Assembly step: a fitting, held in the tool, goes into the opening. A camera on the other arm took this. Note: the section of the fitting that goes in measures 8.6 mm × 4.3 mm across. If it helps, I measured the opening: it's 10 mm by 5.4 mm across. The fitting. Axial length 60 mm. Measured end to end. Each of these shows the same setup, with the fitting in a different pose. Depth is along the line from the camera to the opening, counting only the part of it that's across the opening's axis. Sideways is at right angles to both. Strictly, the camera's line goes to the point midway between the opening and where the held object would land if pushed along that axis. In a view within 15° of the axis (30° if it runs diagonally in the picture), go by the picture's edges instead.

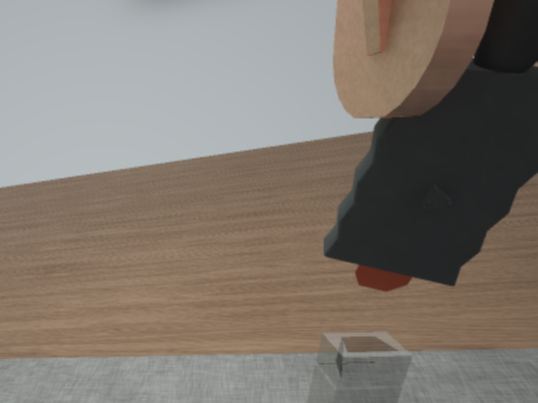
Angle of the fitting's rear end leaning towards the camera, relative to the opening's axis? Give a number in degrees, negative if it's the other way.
13
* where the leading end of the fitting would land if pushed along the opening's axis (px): (357, 340)
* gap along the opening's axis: 12.1 mm

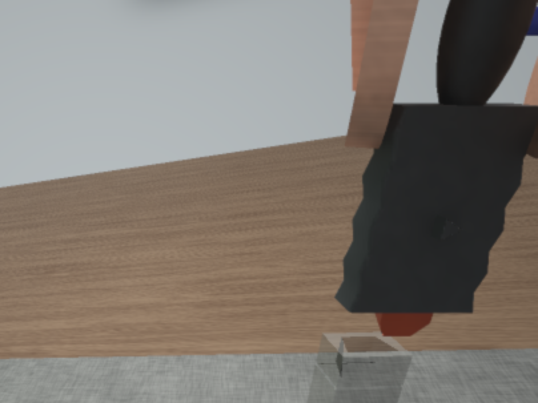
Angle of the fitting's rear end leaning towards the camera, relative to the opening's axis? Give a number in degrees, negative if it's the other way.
0
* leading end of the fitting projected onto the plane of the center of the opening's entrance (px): (385, 358)
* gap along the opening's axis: 5.4 mm

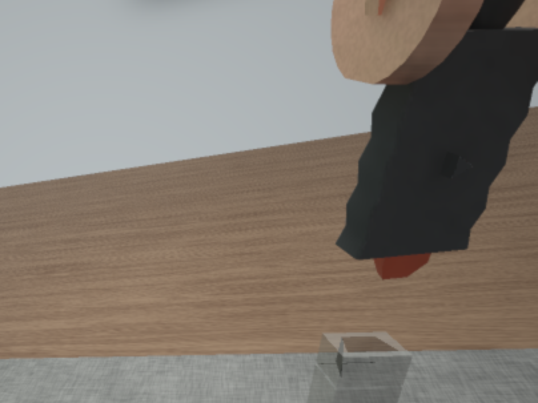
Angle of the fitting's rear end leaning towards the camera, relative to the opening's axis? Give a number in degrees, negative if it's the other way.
6
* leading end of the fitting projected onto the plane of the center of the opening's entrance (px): (369, 347)
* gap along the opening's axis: 15.2 mm

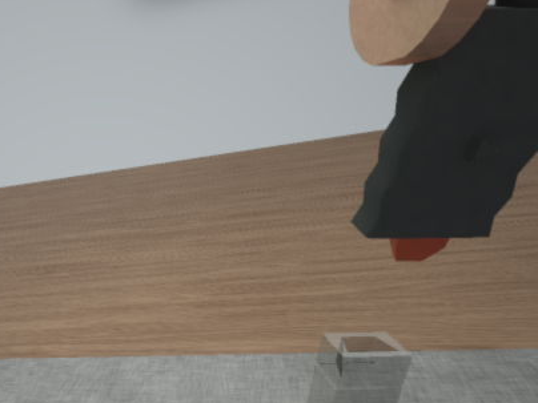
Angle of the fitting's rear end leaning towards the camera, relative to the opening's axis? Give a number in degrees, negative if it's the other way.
8
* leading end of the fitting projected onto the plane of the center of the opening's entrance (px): (380, 344)
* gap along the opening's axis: 18.0 mm

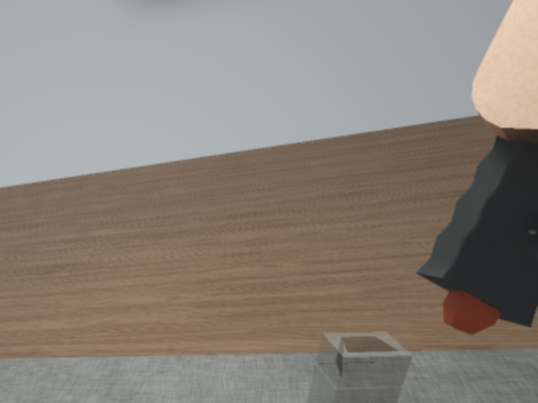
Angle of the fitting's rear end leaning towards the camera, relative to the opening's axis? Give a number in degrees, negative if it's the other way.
-30
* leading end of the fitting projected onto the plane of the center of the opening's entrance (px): (447, 352)
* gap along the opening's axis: 5.4 mm

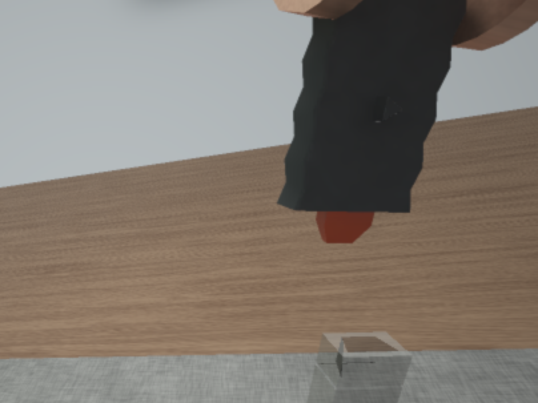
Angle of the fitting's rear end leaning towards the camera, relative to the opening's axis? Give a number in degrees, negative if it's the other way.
-6
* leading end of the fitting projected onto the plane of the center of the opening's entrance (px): (311, 350)
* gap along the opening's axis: 21.7 mm

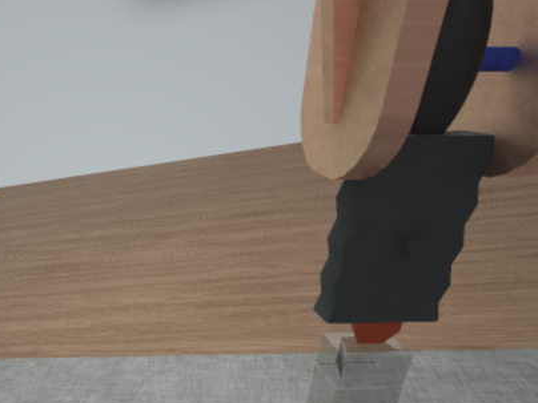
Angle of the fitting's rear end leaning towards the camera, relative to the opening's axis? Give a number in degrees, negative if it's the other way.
0
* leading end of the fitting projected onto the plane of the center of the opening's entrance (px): (365, 344)
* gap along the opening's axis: 0.8 mm

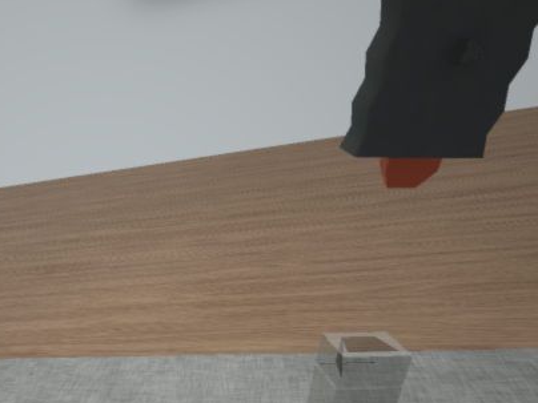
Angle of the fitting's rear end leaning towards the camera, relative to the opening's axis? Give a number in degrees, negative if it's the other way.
6
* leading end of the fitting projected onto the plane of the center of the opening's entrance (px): (357, 336)
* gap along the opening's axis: 30.1 mm
